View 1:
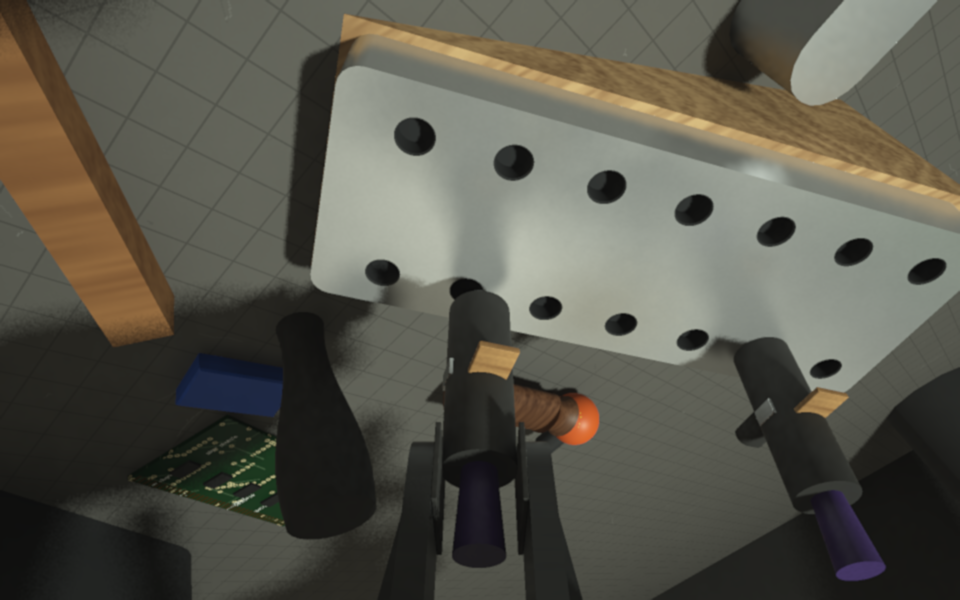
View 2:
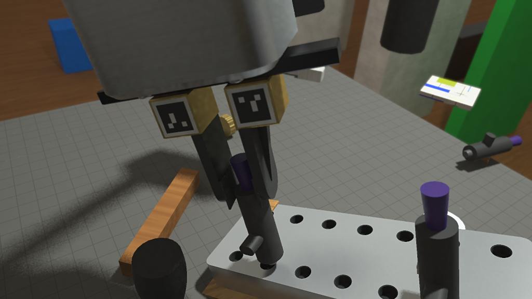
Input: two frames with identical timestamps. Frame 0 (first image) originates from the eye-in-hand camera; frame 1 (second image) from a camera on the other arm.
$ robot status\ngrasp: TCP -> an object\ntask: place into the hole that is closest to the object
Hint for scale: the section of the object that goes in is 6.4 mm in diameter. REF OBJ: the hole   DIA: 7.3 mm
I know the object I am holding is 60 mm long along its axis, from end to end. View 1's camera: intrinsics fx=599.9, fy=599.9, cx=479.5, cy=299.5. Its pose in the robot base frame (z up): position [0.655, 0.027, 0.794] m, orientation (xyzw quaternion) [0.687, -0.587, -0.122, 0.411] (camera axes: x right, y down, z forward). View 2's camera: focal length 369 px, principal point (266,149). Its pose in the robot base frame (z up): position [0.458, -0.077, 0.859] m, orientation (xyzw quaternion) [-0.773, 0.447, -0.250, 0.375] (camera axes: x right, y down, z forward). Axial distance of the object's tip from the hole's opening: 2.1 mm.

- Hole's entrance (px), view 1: (466,291)
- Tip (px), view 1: (479,298)
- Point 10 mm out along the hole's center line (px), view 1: (465,321)
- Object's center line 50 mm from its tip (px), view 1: (479,495)
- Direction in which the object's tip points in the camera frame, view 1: [0.00, -0.68, 0.74]
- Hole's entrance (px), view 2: (267,263)
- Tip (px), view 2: (272,261)
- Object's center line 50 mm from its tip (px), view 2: (245,178)
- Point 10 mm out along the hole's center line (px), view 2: (262,248)
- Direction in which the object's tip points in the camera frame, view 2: [0.24, 0.86, 0.44]
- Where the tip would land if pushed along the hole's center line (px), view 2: (273,264)
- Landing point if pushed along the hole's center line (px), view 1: (479,292)
